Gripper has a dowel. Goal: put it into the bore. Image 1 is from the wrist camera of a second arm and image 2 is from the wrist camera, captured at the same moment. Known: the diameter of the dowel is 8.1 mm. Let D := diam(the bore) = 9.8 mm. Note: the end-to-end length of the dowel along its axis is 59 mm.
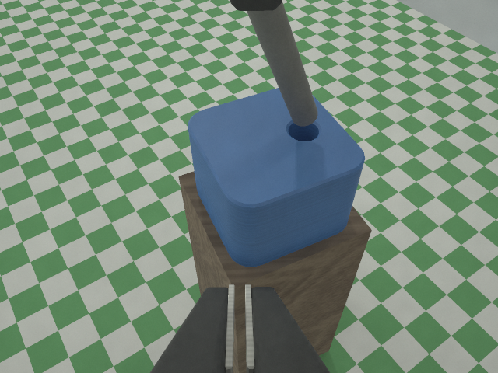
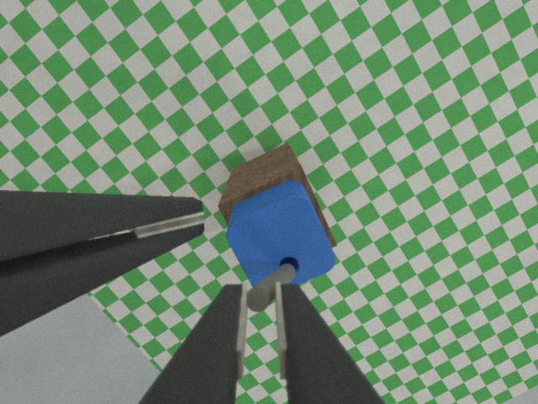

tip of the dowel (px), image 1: [304, 115]
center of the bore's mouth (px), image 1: [303, 129]
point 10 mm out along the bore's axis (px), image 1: [306, 104]
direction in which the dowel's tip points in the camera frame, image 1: [0.32, 0.43, 0.85]
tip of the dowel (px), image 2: [287, 272]
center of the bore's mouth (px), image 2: [288, 266]
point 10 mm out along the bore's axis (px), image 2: [290, 275]
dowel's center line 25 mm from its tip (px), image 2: [277, 281]
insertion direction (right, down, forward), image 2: [-0.02, -0.28, 0.96]
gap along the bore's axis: 6.9 mm
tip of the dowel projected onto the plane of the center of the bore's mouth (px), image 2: [286, 265]
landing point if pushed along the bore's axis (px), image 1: [302, 132]
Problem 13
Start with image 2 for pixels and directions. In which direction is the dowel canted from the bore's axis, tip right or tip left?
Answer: right
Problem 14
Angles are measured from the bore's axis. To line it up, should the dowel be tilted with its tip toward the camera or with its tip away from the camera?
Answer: Tilt it 20° with its tip toward the camera.
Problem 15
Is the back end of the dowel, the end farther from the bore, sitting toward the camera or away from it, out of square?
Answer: Toward the camera
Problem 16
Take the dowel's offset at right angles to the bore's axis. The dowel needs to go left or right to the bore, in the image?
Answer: Right
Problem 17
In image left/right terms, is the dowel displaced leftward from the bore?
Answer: Yes
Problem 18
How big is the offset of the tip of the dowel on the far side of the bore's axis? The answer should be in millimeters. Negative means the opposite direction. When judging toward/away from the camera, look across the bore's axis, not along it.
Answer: -0.6
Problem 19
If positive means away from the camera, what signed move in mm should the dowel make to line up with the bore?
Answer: +0.6 mm
